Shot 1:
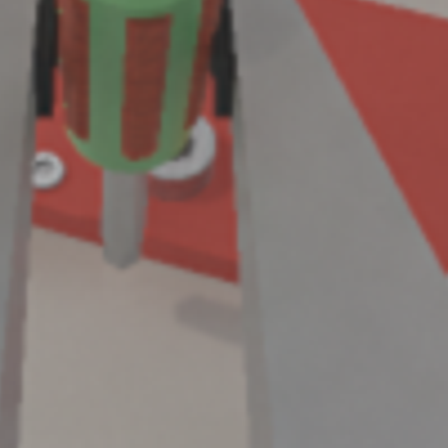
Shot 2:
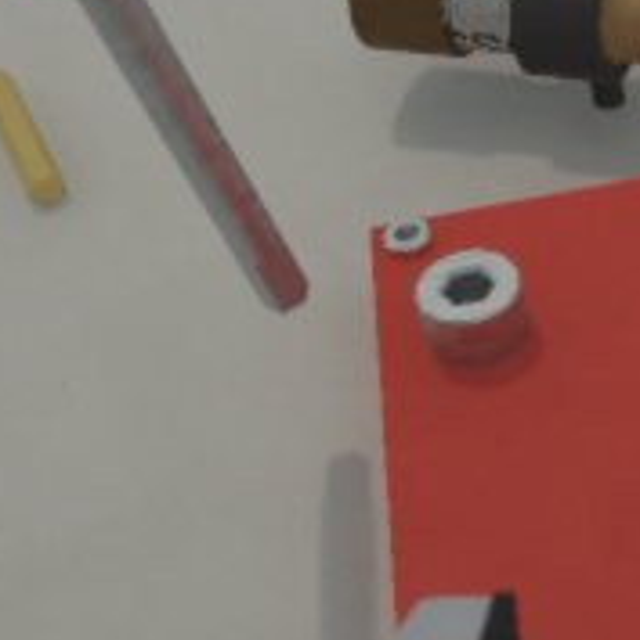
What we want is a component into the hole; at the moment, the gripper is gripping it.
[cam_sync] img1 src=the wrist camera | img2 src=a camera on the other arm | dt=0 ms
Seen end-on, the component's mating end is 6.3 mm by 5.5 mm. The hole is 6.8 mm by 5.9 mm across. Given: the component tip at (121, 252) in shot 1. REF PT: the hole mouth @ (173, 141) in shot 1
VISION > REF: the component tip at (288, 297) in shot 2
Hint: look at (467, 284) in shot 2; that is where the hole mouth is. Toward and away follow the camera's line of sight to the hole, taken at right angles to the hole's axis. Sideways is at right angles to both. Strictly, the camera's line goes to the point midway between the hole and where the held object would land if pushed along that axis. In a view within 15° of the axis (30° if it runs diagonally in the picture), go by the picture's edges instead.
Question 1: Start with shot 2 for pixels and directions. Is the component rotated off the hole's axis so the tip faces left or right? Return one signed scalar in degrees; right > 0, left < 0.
7

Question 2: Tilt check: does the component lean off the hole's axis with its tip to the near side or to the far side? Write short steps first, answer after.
If it were straight, the component would be seen about 49° from end-on
It's seen about 46° from end-on
Its top leans 49 - 46 = 3° to the near side, so its tip points to the far side
Final answer: Far side

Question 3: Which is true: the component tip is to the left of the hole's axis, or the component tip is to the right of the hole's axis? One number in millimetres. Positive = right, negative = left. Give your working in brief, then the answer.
Tip at (288, 297), hole at (467, 284)
Gap along the axis ≈ 2.4 mm
Pushed straight in, it lands at (293, 310)
Its miss has a component of 173.9 px left
Scale that way ≈ 7.87 px/mm
Offset = 173.9 / 7.87 = 22.1 mm
Final answer: -22.1

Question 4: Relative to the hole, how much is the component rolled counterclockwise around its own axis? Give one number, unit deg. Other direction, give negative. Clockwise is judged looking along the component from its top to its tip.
18
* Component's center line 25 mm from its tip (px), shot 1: (124, 203)
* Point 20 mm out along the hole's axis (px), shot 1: (174, 80)
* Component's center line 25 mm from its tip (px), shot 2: (210, 166)
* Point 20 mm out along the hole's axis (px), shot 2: (435, 169)
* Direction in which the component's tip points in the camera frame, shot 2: [0.16, 0.61, 0.77]
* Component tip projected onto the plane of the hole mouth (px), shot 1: (122, 258)

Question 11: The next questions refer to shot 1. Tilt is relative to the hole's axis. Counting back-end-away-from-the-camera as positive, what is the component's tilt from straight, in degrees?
-8 degrees

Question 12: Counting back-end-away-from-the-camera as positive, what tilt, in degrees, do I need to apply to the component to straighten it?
8 degrees
